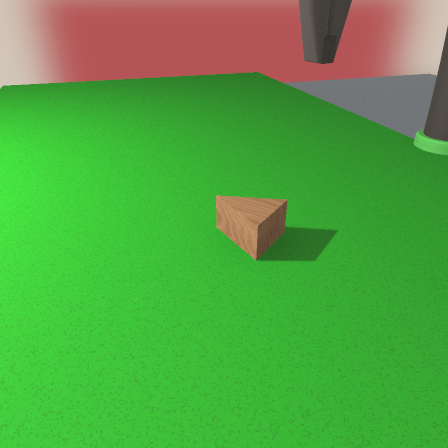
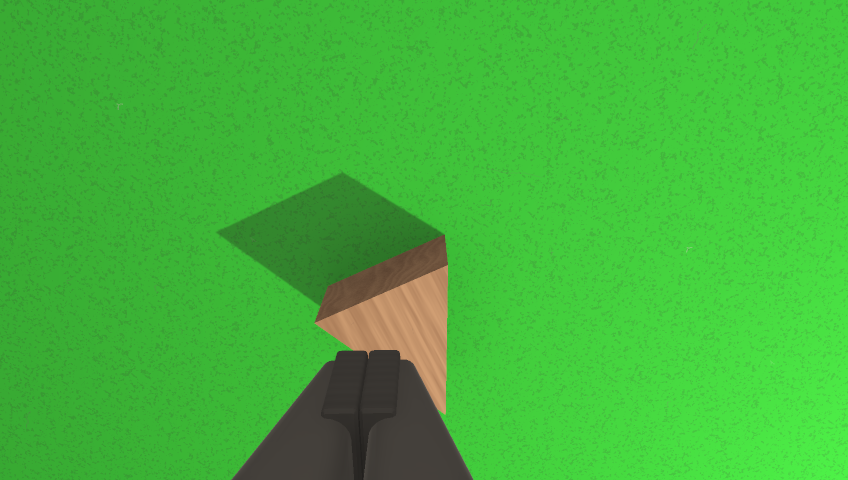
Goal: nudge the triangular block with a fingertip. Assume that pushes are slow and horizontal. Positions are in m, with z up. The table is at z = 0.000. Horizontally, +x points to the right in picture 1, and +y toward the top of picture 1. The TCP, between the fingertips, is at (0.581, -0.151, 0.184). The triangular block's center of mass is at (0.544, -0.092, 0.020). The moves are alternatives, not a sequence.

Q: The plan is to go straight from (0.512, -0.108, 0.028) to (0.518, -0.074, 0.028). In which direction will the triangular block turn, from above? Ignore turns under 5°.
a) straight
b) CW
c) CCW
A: b

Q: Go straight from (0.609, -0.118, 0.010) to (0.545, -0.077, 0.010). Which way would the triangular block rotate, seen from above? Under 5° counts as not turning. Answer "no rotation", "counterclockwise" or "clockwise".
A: counterclockwise

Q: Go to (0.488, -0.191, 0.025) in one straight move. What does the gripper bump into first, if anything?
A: Nothing

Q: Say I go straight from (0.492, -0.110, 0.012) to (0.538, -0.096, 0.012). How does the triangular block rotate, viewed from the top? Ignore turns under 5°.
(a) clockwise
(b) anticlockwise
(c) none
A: c

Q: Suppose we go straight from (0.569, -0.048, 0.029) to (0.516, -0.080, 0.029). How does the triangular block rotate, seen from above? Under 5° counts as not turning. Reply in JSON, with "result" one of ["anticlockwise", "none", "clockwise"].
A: {"result": "anticlockwise"}

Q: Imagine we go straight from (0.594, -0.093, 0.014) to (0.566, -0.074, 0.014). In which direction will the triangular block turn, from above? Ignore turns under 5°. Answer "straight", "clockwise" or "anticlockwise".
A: anticlockwise
